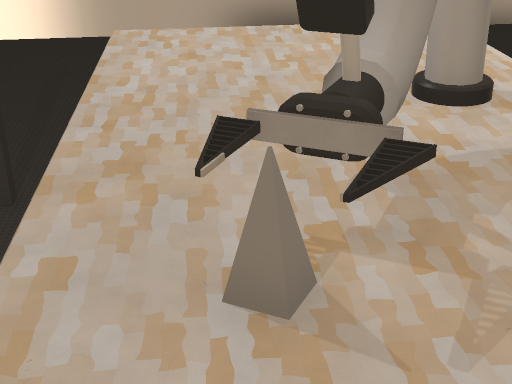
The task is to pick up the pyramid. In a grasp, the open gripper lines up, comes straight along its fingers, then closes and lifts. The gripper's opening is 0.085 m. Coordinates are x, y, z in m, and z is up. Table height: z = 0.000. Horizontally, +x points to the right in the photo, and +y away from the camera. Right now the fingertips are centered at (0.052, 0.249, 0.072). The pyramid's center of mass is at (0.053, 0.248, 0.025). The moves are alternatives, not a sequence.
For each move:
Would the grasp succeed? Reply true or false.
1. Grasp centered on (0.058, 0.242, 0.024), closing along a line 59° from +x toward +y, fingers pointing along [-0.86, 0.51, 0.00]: true
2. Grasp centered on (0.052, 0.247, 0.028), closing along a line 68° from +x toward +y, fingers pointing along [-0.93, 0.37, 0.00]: true
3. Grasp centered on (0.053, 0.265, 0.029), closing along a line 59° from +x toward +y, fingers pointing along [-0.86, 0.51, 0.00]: true
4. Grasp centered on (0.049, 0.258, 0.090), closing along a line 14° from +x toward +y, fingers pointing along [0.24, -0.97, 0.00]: false
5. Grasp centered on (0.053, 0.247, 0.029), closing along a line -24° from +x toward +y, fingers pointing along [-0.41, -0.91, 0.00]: true
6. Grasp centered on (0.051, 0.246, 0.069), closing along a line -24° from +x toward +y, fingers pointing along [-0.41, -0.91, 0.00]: true
